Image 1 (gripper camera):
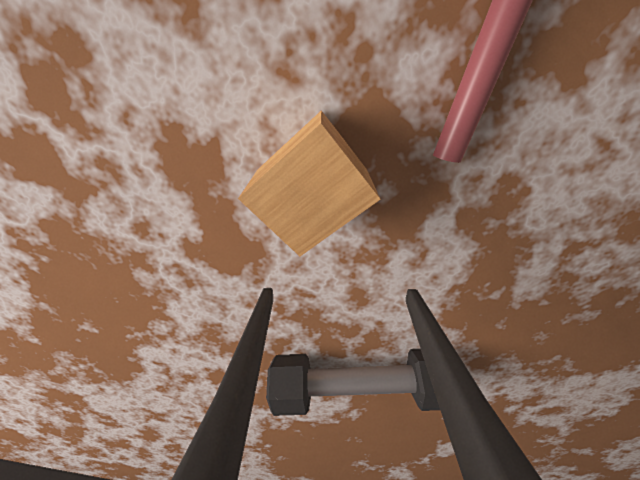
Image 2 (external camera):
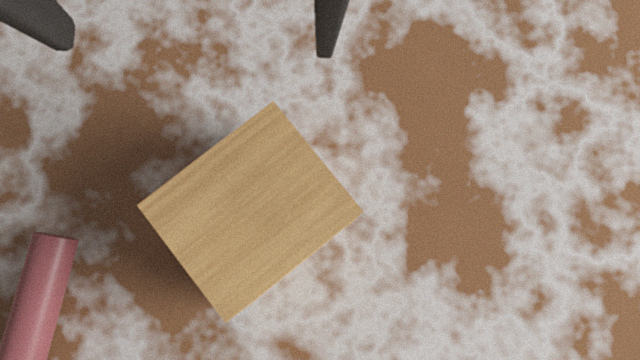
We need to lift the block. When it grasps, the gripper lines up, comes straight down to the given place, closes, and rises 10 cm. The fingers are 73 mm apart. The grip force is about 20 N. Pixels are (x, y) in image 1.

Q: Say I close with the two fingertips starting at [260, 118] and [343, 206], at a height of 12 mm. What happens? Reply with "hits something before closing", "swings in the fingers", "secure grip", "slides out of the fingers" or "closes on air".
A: secure grip
